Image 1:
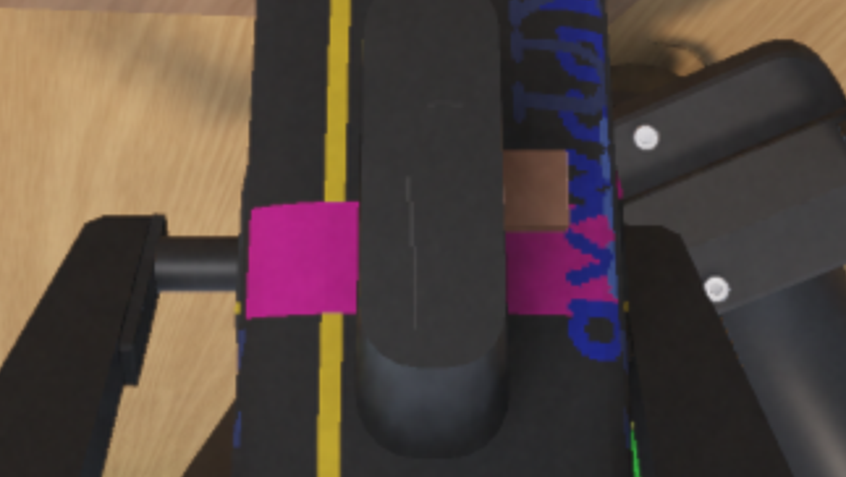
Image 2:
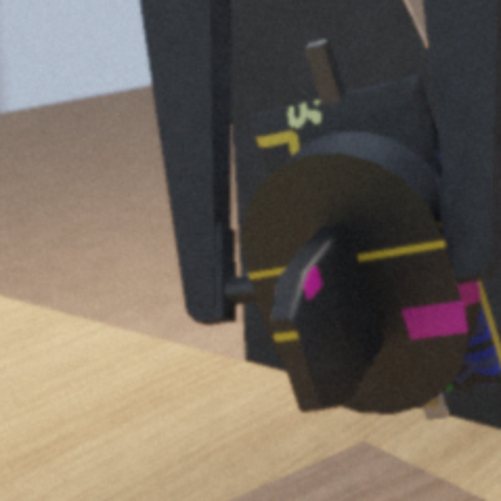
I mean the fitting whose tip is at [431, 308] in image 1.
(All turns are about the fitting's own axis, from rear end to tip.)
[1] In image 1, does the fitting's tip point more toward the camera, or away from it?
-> away
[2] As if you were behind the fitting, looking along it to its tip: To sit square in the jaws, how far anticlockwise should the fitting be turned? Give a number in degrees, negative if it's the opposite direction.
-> -1
